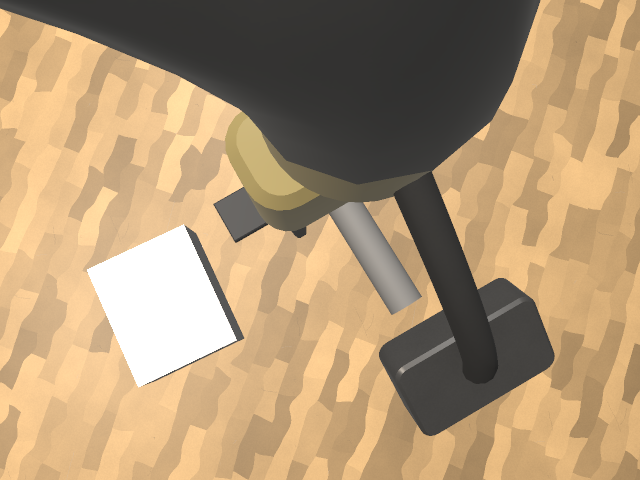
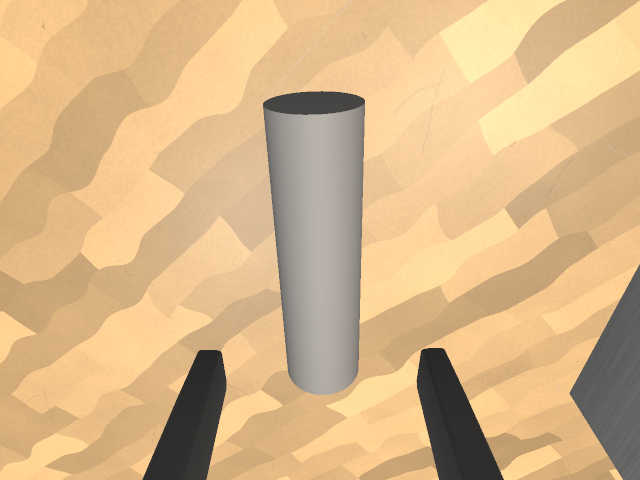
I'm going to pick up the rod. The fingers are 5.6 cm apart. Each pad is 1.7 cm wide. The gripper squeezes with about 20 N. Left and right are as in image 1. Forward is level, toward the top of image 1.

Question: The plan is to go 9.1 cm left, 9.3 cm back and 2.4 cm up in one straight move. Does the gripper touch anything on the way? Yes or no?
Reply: Yes
